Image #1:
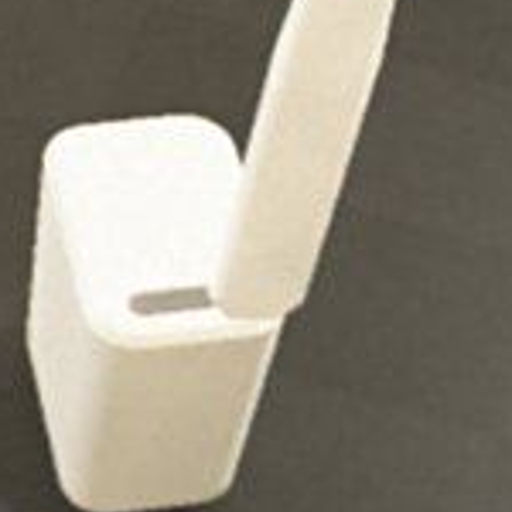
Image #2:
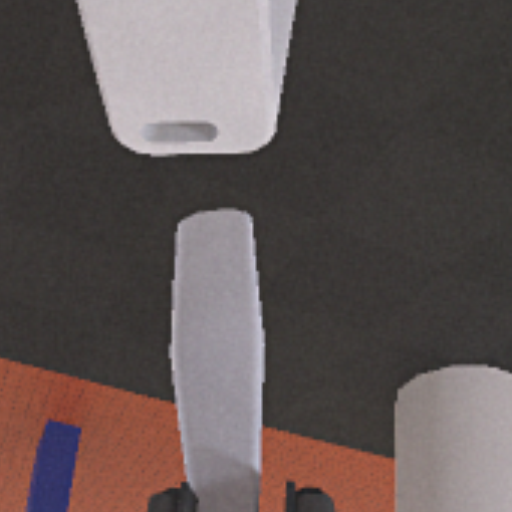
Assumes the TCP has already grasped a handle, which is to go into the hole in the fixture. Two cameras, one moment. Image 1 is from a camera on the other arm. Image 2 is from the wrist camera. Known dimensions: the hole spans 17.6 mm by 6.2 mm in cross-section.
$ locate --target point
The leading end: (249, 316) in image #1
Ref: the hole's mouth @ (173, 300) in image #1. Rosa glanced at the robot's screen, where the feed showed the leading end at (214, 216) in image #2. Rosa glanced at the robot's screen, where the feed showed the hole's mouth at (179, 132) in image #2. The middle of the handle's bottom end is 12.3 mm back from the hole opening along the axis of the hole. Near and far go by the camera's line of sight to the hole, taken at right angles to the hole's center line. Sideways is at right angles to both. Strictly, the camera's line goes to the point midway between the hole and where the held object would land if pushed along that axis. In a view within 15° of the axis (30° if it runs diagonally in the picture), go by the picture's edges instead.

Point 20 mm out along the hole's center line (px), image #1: (189, 226)
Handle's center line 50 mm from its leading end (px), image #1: (333, 35)
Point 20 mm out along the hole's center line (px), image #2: (162, 198)
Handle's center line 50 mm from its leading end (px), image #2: (217, 360)
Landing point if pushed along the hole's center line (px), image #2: (221, 177)
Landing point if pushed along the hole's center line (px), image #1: (237, 359)

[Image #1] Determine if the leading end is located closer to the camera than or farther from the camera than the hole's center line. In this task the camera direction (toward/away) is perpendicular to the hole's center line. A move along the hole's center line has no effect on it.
Closer

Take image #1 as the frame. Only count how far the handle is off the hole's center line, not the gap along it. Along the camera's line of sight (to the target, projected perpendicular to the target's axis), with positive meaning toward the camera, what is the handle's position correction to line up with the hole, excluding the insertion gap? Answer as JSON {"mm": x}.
{"mm": -10}

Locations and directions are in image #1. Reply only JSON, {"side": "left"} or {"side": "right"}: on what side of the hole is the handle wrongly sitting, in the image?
{"side": "right"}

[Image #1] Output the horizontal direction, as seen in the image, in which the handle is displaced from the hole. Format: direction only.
right

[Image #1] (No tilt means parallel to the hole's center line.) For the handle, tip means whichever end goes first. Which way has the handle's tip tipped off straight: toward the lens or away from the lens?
Toward the lens, by 21.1°.

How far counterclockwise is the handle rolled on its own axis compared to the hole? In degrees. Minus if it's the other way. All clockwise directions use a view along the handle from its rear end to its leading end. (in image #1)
1.1

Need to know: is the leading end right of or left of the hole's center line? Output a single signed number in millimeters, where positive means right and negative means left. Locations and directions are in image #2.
12
